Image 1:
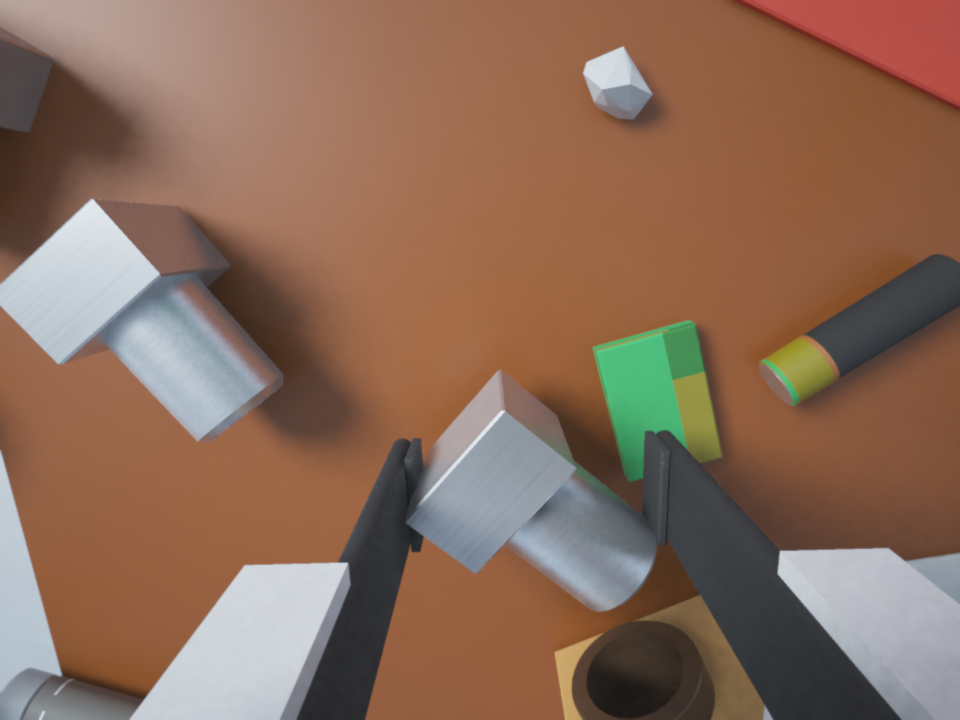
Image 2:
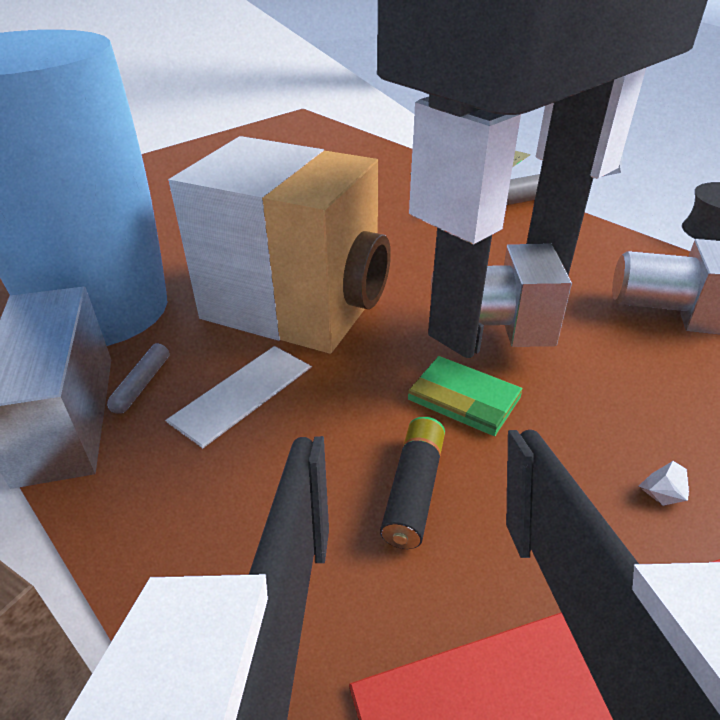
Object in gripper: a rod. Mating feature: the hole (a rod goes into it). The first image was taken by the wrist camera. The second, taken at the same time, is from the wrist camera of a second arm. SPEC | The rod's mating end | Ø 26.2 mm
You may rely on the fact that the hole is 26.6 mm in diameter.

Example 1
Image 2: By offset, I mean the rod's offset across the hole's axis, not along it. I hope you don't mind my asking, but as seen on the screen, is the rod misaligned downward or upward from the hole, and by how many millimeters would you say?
Downward, 5.1 mm
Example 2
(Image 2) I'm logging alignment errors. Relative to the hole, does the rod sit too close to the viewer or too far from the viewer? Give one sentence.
It sits too close to the viewer.
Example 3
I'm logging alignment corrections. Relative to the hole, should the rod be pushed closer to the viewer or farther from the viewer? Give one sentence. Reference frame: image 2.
It should be pushed farther from the viewer.
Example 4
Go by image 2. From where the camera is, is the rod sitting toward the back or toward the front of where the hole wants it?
front
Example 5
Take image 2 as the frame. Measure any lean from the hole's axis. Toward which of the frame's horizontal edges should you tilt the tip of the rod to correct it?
Toward the top edge
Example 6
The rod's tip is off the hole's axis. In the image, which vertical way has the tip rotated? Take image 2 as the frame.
Down
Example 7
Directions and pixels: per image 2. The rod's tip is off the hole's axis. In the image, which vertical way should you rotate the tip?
Up
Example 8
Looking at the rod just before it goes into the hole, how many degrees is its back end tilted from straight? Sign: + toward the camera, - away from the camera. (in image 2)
-20.2°
